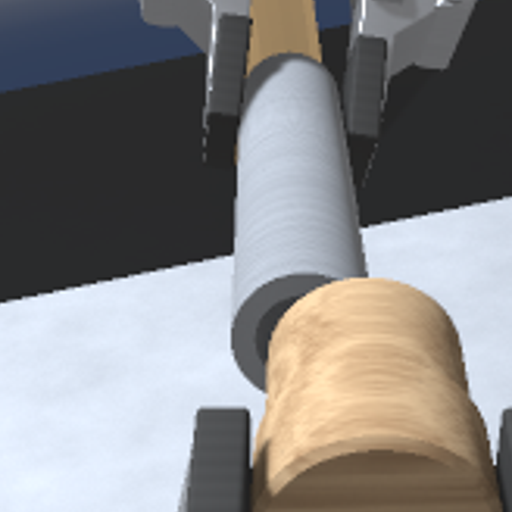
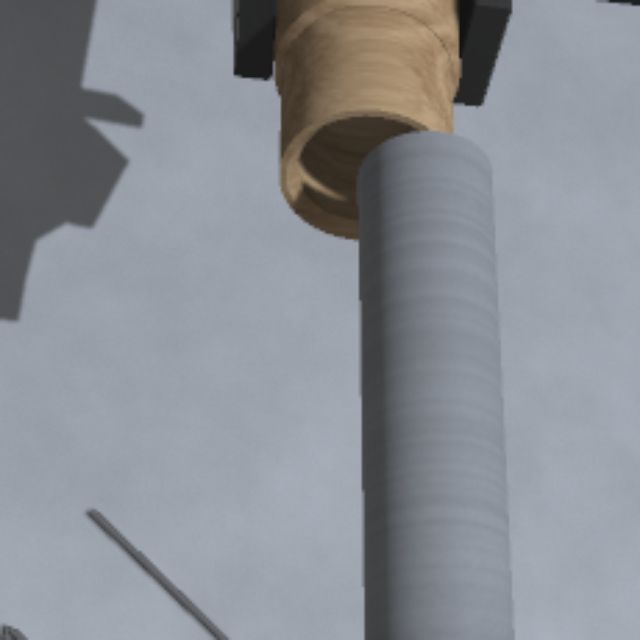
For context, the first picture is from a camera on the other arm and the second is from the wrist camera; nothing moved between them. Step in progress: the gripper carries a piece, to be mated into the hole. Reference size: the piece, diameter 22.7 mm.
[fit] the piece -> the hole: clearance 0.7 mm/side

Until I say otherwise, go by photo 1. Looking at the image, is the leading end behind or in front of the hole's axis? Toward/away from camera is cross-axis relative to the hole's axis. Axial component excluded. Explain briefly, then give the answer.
Photo 1: leading end at (304, 339), hole at (364, 361)
Photo 2: leading end at (424, 178), hole at (367, 180)
Let g be the gap along the axis, d the offset away from photo 1's camera, and s the offset to the right in photo 1
s ≈ -9.3 mm
In photo 1 it looks 4.0 mm out along the axis: 0.57 g - 0.82 d - 0.03 s = 4.0
In photo 2 it looks -0.3 mm out along the axis: 0.73 g + 0.67 d - 0.13 s = -0.3
Solving: g = 1.3 mm, d = -3.6 mm
=> In front

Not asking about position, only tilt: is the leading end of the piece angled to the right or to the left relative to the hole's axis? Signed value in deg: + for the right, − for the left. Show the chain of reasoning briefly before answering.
Leading end at (304, 339)
50 mm back along its center line: (296, 213)
If it were straight, that would be at (304, 190)
The difference has a component of 8.7 px to the left
At about 5.36 px/mm, that's 8.7 / 5.36 = 1.6 mm
Its back end leans asin(1.6 / 50) = 2° that way, so its leading end points to the right
=> 2

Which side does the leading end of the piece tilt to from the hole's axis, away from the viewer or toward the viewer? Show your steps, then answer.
Leading end at (304, 339)
50 mm back along its center line: (296, 213)
If it were straight, that would be at (304, 190)
The difference has a component of 21.8 px away from the viewer
At about 4.83 px/mm, that's 21.8 / 4.83 = 4.5 mm
Its back end leans asin(4.5 / 50) = 5° that way, so its leading end points toward the viewer
=> Toward
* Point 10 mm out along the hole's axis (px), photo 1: (362, 326)
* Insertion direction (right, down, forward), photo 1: [0.00, 0.61, -0.79]
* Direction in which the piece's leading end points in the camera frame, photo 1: [0.03, 0.54, -0.84]
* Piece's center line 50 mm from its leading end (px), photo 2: (433, 449)
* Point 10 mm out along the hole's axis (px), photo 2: (367, 227)
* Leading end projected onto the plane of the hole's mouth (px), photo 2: (424, 172)
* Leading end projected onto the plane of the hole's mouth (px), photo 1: (304, 344)
